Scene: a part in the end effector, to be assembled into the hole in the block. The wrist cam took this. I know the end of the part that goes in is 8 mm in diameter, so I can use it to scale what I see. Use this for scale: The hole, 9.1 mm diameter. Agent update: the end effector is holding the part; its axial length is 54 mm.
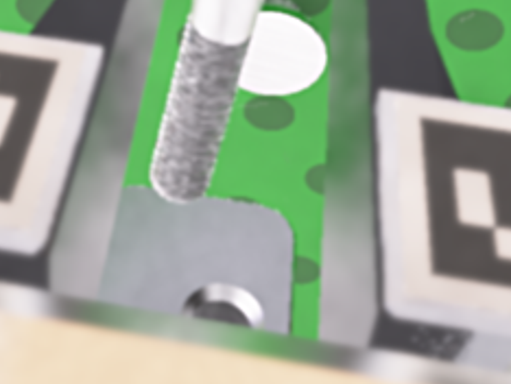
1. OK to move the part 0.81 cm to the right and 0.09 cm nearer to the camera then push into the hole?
No. Swing the part's tail end 7 degrees to the left, pivoting on its leading end. Then make that move, and push it straight in.

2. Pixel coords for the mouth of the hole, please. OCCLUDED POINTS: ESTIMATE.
(222, 321)

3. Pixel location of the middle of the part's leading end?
(179, 179)

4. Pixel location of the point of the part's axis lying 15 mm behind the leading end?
(201, 98)

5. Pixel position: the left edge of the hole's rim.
(190, 316)

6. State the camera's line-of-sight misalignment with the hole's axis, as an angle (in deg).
35 degrees

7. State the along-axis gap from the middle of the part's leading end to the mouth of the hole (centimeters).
2.65 cm

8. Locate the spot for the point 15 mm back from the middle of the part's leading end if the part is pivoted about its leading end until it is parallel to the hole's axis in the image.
(188, 94)

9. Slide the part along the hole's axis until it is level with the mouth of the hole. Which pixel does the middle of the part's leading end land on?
(166, 307)

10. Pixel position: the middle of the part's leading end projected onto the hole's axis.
(240, 193)

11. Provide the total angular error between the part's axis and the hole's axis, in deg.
7 degrees

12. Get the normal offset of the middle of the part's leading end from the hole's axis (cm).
0.81 cm
